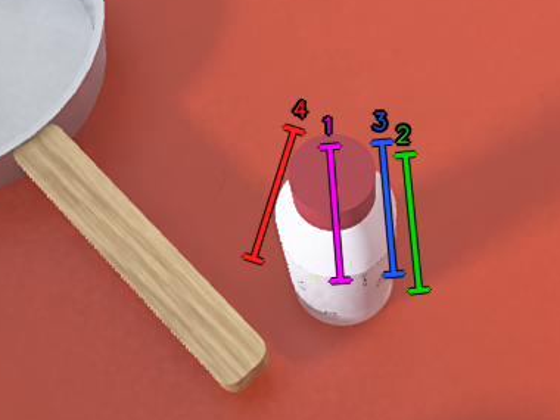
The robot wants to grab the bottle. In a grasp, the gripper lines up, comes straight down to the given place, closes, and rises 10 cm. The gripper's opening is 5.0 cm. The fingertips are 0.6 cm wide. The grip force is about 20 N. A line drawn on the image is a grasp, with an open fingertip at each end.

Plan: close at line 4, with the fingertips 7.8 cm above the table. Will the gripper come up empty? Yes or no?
Yes
